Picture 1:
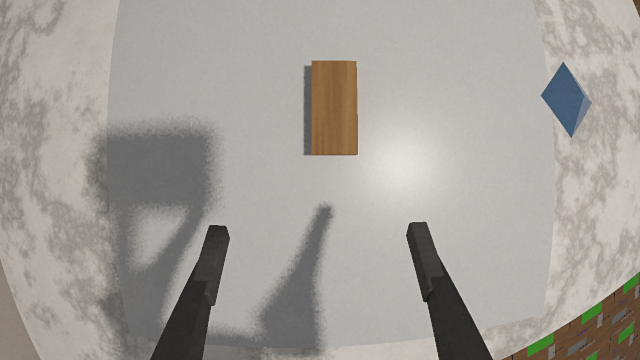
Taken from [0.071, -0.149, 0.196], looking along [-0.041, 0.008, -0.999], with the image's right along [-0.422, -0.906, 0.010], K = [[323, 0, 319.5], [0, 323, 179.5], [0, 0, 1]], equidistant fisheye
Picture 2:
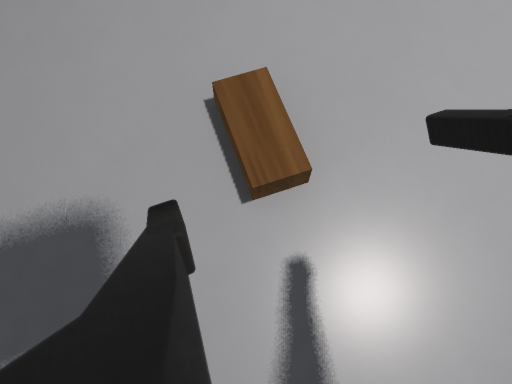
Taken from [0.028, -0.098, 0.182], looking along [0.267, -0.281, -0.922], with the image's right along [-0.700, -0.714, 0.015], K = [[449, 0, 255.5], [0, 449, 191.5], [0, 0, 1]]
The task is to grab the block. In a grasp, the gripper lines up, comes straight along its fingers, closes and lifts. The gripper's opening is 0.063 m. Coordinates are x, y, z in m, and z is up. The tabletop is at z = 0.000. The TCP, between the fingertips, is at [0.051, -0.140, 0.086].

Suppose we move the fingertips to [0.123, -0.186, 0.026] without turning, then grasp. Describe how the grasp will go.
The fingers miss it, and close on air.
